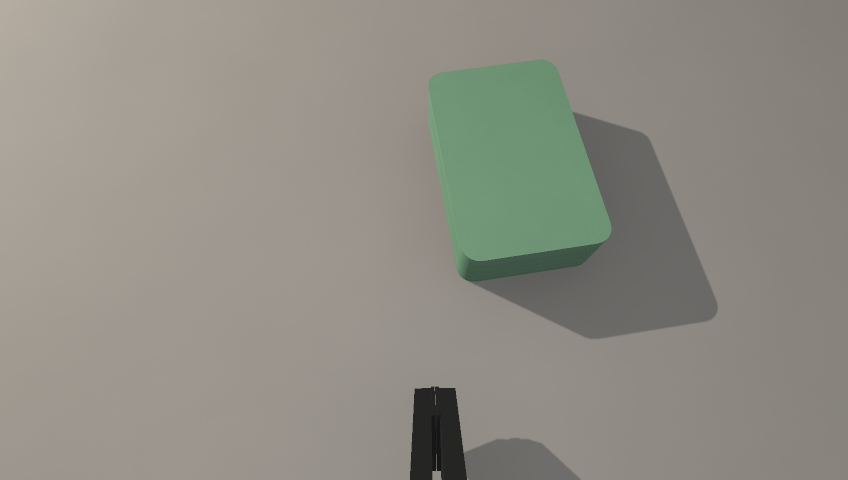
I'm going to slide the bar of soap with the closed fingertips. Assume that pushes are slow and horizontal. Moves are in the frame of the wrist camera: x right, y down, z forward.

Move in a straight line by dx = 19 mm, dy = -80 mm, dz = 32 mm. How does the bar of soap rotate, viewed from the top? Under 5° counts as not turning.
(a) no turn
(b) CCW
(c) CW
c
